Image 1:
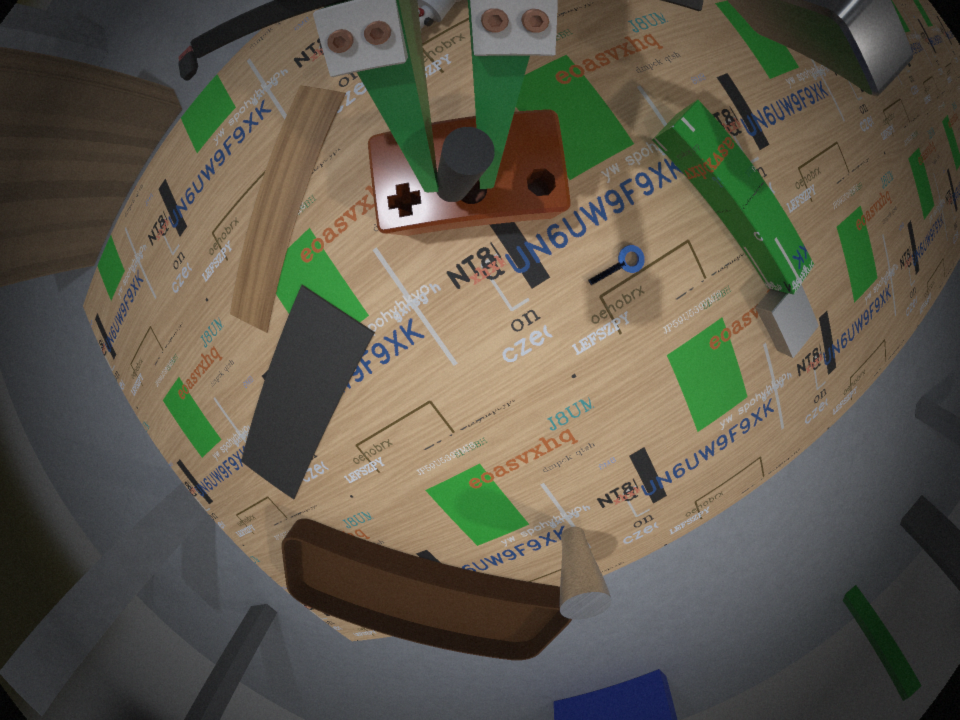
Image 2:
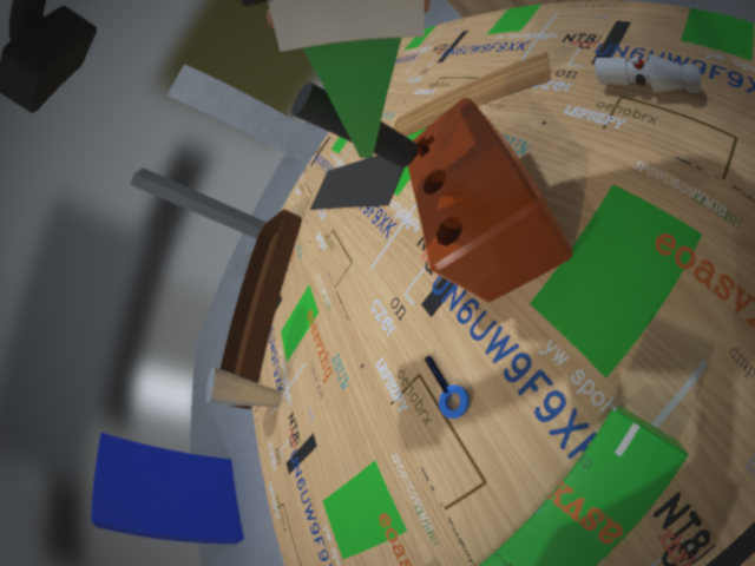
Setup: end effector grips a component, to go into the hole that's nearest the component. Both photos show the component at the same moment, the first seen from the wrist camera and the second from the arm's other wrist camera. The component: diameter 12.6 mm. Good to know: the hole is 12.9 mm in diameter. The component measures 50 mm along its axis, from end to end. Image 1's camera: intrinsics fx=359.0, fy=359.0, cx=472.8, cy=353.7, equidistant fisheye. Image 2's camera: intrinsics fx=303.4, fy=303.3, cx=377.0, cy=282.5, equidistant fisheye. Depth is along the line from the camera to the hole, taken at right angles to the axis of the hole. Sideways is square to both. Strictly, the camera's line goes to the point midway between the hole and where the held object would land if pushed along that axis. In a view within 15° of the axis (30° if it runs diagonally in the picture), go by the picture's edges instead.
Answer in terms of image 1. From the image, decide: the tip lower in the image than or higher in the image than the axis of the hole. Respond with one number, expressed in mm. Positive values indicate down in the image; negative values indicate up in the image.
1.2
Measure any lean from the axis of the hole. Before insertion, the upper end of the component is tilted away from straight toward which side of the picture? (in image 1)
Right
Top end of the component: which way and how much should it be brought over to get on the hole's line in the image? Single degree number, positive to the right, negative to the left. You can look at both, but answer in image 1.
-12.4°
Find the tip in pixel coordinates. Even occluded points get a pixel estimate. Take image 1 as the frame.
x=451, y=186
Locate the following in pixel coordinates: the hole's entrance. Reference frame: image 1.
x=471, y=189
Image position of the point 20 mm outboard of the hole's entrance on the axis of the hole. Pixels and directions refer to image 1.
x=466, y=180
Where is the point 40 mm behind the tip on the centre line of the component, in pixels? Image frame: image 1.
x=464, y=160
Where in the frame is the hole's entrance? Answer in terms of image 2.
x=434, y=181
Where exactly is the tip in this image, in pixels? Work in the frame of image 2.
x=405, y=154
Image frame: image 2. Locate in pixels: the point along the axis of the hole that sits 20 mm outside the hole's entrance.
x=401, y=155
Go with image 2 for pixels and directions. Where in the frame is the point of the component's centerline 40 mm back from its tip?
x=325, y=110
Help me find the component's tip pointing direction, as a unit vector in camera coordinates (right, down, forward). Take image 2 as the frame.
[0.73, 0.13, 0.67]
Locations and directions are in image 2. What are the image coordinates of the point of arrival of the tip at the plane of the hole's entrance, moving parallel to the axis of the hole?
x=430, y=173
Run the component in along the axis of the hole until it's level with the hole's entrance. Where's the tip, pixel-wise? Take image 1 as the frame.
x=457, y=192
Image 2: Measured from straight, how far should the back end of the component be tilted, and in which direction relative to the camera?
11.2°, away from the camera
